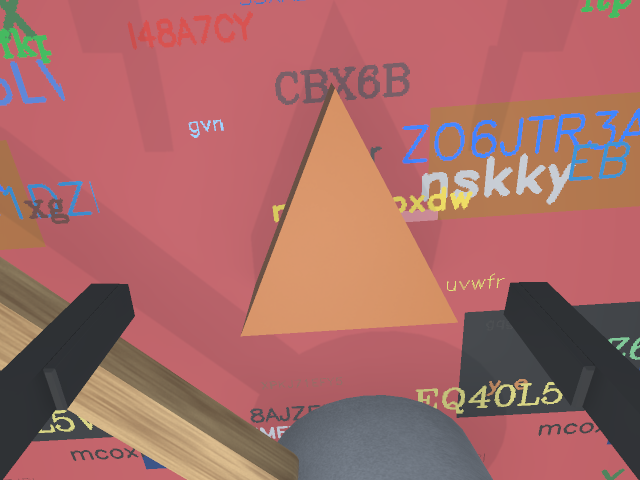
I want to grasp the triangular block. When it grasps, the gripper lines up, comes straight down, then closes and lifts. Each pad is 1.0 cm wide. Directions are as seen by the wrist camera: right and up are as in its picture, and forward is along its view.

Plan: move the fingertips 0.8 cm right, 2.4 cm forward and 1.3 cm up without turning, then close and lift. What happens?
It's held firmly, and lifts cleanly.

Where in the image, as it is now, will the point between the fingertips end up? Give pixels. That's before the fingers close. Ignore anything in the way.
(346, 246)

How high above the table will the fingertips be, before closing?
2.2 cm
